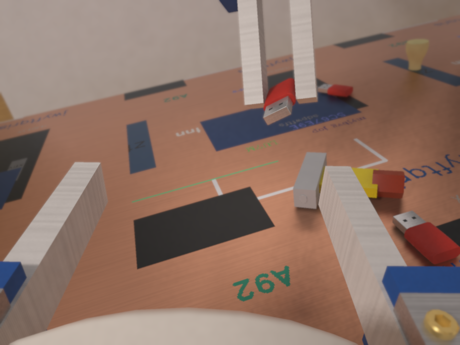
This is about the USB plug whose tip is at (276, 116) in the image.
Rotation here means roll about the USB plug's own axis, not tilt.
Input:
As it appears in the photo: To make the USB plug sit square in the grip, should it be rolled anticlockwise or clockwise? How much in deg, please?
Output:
21.2° clockwise
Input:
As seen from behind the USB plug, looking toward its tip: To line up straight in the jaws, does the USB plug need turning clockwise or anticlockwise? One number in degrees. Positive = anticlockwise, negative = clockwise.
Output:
21.2
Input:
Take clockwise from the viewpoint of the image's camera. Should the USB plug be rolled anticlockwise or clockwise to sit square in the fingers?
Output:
clockwise
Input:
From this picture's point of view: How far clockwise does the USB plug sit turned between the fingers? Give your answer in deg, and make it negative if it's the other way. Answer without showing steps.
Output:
-21.2
